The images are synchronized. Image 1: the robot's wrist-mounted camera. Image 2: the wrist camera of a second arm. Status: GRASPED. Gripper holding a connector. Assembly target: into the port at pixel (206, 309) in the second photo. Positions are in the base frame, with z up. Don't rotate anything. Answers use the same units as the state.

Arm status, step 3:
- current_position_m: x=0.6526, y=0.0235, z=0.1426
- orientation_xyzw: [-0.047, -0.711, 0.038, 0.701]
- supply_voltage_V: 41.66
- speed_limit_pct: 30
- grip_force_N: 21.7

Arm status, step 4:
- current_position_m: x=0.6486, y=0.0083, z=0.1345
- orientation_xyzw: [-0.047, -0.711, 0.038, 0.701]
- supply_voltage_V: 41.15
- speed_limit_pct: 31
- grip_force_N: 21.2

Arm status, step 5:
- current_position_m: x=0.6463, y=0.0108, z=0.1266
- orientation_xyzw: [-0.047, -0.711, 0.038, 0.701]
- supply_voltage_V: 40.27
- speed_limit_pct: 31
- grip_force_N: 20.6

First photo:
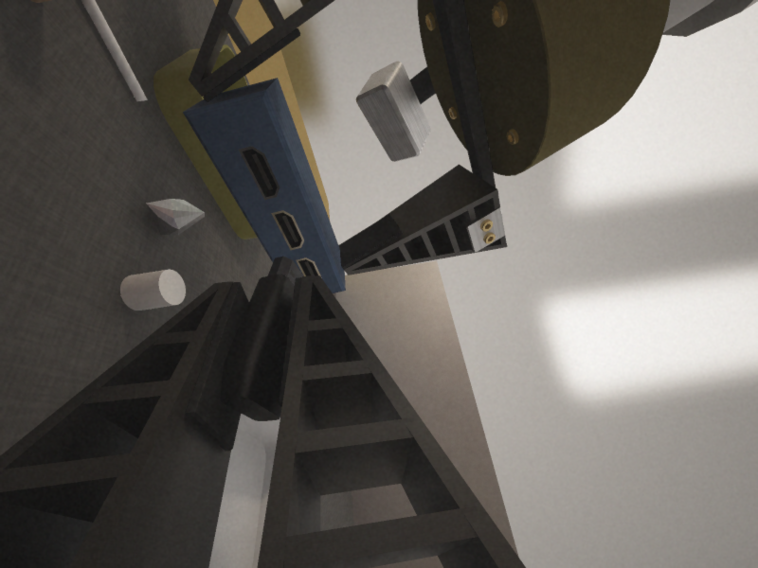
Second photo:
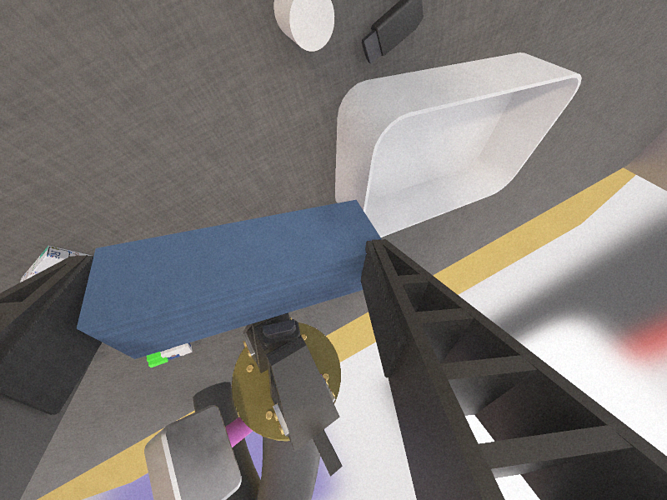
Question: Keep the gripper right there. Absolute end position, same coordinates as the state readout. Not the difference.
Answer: x=0.6463, y=0.0108, z=0.1266
